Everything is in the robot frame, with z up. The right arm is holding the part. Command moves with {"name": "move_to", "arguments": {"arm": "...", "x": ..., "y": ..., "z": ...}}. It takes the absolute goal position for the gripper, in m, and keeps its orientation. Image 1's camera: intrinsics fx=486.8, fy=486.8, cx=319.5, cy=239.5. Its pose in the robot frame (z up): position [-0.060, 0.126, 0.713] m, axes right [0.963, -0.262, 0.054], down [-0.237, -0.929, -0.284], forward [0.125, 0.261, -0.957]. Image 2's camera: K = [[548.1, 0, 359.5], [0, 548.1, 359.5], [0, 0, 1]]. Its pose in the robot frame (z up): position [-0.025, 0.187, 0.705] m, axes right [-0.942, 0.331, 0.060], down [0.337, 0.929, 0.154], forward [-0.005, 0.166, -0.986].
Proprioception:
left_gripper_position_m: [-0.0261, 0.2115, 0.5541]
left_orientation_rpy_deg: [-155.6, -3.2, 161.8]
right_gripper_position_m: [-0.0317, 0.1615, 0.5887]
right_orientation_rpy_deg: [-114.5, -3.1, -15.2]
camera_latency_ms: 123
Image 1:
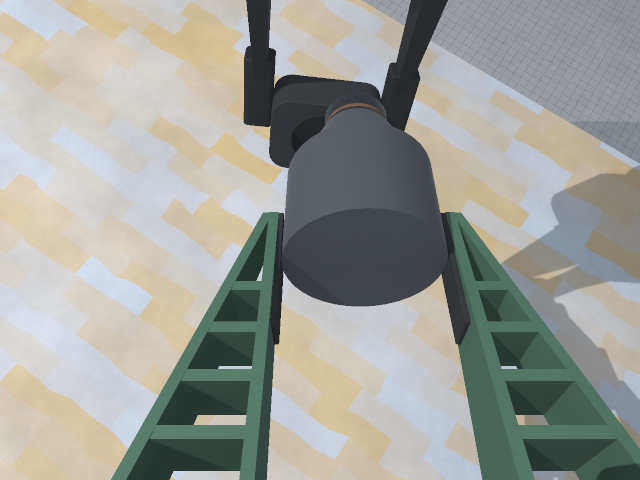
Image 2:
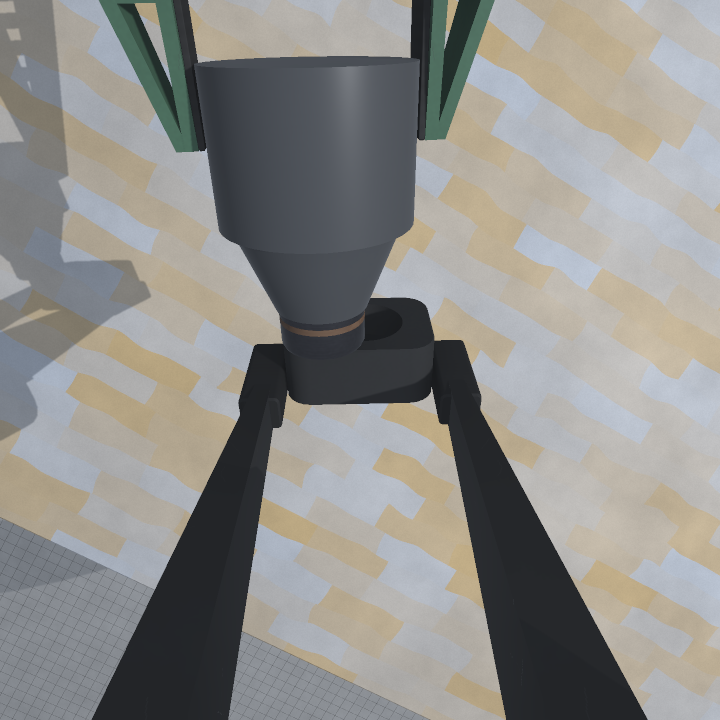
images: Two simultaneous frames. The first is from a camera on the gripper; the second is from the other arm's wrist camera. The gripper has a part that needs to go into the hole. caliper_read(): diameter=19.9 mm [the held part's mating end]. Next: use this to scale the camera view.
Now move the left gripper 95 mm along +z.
{"name": "move_to", "arguments": {"arm": "left", "x": -0.0261, "y": 0.2115, "z": 0.6491}}
